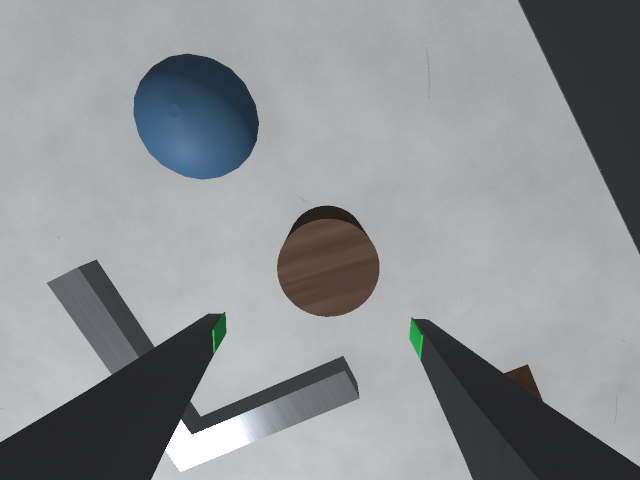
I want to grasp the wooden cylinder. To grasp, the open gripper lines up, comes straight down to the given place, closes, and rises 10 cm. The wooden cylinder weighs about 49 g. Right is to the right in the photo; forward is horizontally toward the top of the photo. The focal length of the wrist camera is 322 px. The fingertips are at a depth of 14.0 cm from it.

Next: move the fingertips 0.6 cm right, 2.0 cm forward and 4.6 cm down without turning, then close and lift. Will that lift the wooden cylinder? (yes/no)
yes

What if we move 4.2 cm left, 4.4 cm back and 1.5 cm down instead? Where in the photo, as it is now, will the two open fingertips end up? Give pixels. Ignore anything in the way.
(157, 387) and (313, 392)

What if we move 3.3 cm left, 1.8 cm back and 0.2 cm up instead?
(152, 360) and (333, 365)

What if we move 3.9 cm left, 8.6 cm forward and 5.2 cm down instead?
(171, 128) and (321, 132)

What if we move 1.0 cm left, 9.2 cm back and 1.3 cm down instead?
(226, 467) and (374, 471)
